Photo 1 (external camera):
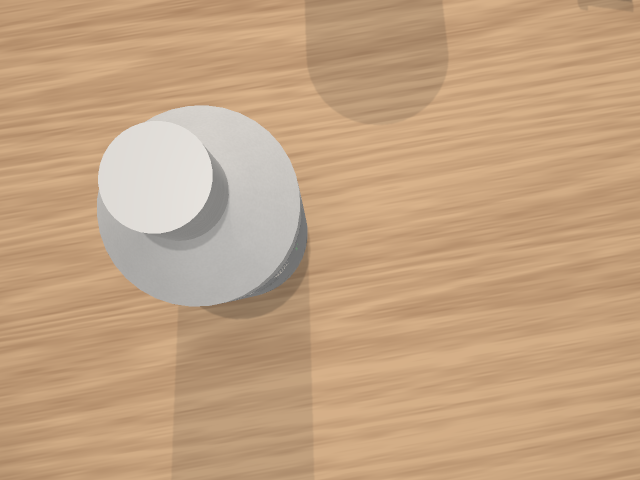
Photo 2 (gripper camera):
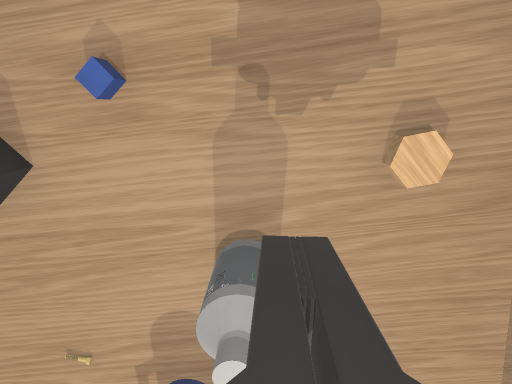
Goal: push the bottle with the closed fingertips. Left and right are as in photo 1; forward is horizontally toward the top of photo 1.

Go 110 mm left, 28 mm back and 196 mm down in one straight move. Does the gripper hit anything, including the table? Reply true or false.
true
